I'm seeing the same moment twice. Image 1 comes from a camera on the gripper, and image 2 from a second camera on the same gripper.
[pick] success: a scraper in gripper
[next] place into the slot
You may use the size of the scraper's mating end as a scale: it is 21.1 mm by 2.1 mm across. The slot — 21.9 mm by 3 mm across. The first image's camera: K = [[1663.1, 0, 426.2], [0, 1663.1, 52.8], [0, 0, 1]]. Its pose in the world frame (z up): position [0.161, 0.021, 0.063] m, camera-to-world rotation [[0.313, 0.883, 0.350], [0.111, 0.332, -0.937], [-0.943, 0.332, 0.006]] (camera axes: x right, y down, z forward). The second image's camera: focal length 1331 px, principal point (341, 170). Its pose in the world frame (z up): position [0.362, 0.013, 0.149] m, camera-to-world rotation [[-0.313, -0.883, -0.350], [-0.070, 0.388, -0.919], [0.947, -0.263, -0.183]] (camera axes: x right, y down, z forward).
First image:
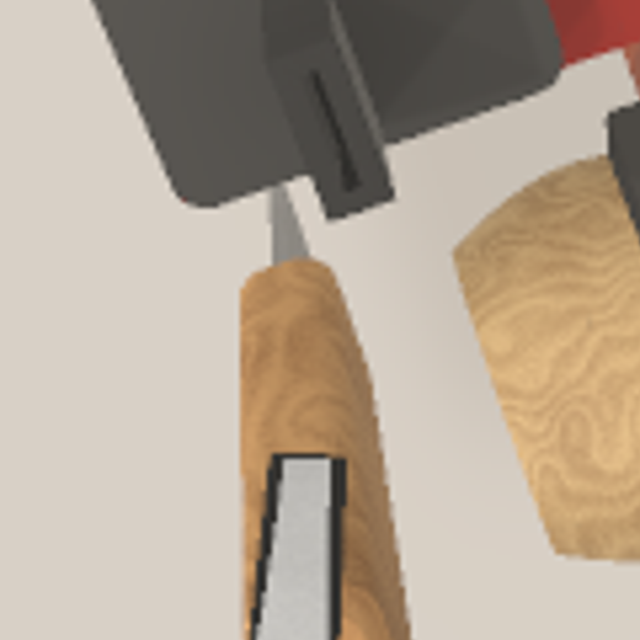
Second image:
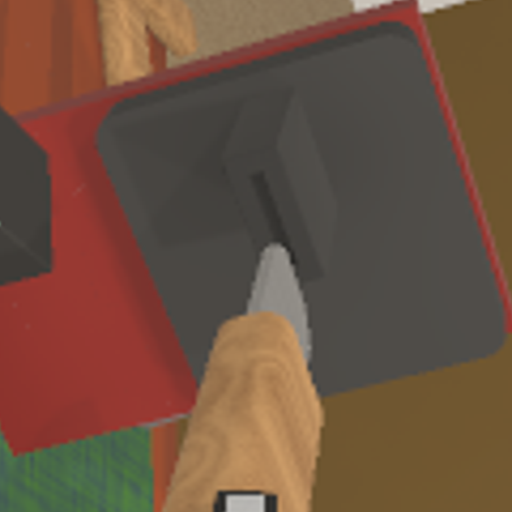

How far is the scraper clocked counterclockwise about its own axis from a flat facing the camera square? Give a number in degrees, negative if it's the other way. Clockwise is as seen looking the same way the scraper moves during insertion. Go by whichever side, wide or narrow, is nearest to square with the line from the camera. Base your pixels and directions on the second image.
28
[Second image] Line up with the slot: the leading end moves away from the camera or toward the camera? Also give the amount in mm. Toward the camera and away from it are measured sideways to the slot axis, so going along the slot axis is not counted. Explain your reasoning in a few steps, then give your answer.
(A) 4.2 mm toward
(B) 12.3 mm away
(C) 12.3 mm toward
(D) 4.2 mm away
The second image: leading end at (292, 277), slot at (273, 220)
The first image: leading end at (296, 225), slot at (331, 132)
Let g be the gap along the axis, d the offset away from the second image's camera, and s the offset to the right in the second image
s ≈ 6.1 mm
In the second image it looks 9.0 mm out along the axis: 0.44 g + 0.9 d - 0.02 s = 9.0
In the first image it looks 12.8 mm out along the axis: 0.38 g - 0.87 d - 0.32 s = 12.8
Solving: g = 29.3 mm, d = -4.2 mm
Final answer: D
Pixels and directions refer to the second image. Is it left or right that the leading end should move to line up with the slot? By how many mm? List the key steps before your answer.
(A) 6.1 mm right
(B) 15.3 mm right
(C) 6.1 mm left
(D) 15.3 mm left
Leading end at (292, 277), slot at (273, 220)
Gap along the axis ≈ 29.4 mm
Pushed straight in, it lands at (307, 210)
Its miss has a component of 30.2 px right
Scale that way ≈ 4.92 px/mm
Offset = 30.2 / 4.92 = 6.1 mm
Final answer: C
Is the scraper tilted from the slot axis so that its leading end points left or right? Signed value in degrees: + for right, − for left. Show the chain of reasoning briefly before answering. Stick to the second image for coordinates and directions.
Leading end at (292, 277)
50 mm back along its center line: (257, 433)
If it were straight, that would be at (257, 433)
The difference has a component of 0.1 px left
At about 6.76 px/mm, that's 0.1 / 6.76 = 0.0 mm
Its back end leans asin(0.0 / 50) = 0° that way
Final answer: 0
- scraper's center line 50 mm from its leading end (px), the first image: (312, 405)
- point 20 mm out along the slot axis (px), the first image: (339, 181)
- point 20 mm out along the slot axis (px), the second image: (261, 265)
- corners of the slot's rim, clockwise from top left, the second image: (249, 175), (262, 171), (298, 265), (284, 268)
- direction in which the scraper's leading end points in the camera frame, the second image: [0.07, -0.39, 0.92]
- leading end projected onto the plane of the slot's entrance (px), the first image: (289, 148)
